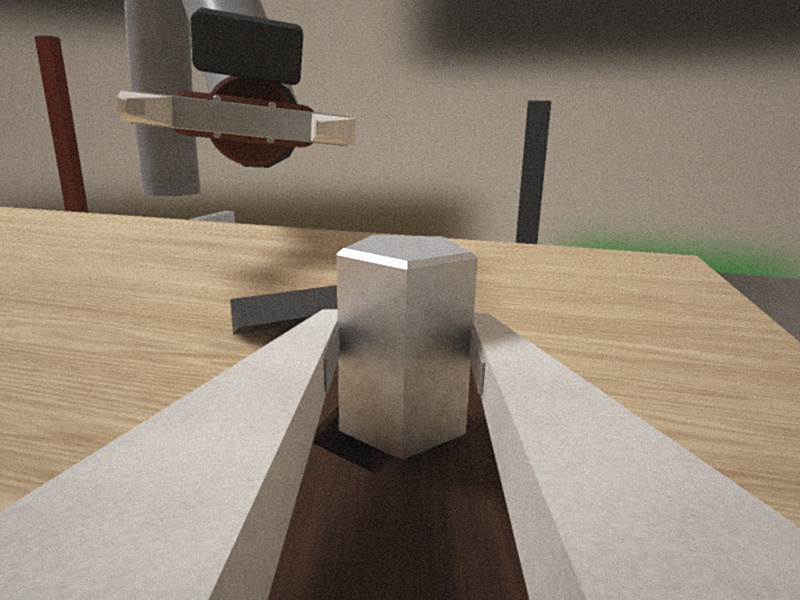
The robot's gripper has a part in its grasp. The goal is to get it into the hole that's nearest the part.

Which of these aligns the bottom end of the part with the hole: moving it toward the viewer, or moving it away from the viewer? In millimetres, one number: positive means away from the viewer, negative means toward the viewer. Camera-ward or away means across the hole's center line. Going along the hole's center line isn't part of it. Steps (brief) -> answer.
Tip at [402, 425], hole at [379, 429]
Gap along the axis ≈ 2.2 mm
Pushed straight in, it lands at [402, 433]
Its miss has a component of 4.4 px toward the viewer
Scale that way ≈ 2.29 px/mm
Offset = 4.4 / 2.29 = 1.9 mm
Answer: 1.9
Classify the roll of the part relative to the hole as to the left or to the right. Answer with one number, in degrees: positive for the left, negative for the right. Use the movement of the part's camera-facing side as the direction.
0
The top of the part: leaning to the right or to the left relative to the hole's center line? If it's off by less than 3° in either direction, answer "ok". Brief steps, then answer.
Tip at [402, 425]
30 mm back along its center line: [405, 304]
If it were straight, that would be at [405, 303]
The difference has a component of 0.7 px to the right
At about 4.62 px/mm, that's 0.7 / 4.62 = 0.2 mm
Its top leans asin(0.2 / 30) = 0° that way
Answer: ok
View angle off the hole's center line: 58°
